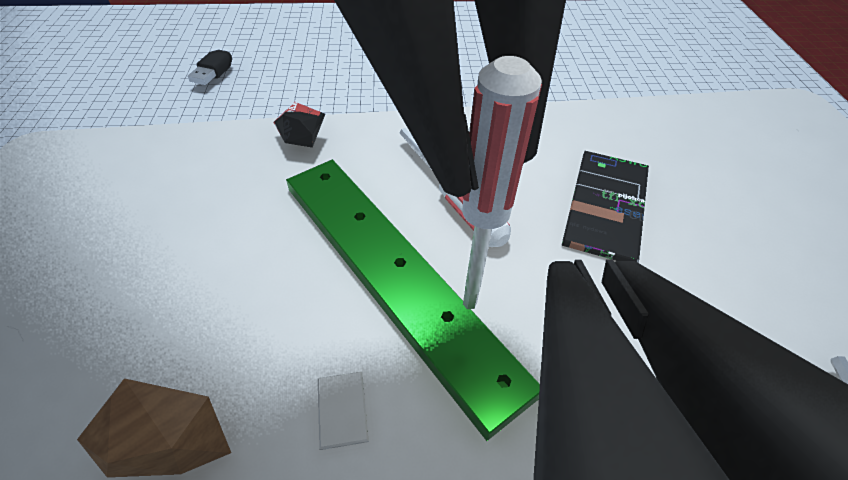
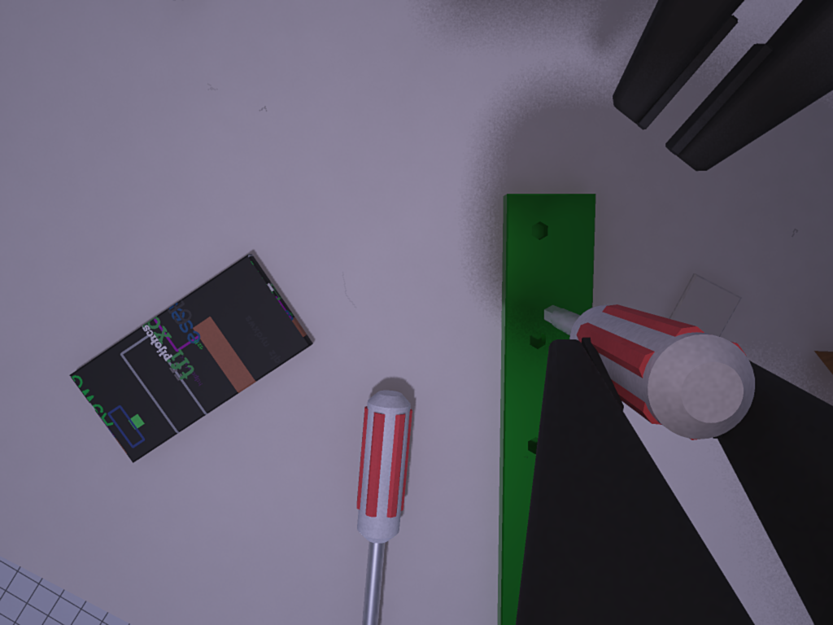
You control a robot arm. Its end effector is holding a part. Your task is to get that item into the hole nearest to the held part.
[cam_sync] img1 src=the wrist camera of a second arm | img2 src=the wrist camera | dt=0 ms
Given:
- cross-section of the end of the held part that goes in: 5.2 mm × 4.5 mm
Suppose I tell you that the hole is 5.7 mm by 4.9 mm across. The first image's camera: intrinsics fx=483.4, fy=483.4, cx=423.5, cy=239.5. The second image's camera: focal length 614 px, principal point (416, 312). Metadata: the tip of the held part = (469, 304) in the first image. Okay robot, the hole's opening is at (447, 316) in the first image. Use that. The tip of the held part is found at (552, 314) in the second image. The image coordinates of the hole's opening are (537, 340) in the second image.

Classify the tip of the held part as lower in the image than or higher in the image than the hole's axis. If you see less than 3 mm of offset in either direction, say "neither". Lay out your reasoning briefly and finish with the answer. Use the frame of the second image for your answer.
Leading end at (552, 314), hole at (537, 340)
Gap along the axis ≈ 22.1 mm
Pushed straight in, it lands at (536, 307)
Its miss has a component of 33.1 px toward the top of the picture
Scale that way ≈ 3.2 px/mm
Offset = 33.1 / 3.2 = 10.3 mm
So: Higher
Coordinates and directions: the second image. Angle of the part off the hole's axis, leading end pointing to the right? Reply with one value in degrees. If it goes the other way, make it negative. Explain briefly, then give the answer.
Leading end at (552, 314)
50 mm back along its center line: (606, 341)
If it were straight, that would be at (609, 341)
The difference has a component of 2.4 px to the left
At about 5.18 px/mm, that's 2.4 / 5.18 = 0.5 mm
Its tail end leans asin(0.5 / 50) = 1° that way, so its leading end points to the right
So: +1
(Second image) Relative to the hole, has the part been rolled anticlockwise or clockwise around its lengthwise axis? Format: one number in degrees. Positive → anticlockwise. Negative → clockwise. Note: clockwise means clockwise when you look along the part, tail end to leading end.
0
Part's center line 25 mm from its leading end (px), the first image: (477, 261)
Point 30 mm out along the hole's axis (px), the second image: (560, 356)
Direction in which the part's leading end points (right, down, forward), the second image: [0.01, -0.10, 0.99]
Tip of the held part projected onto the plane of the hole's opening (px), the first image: (464, 334)
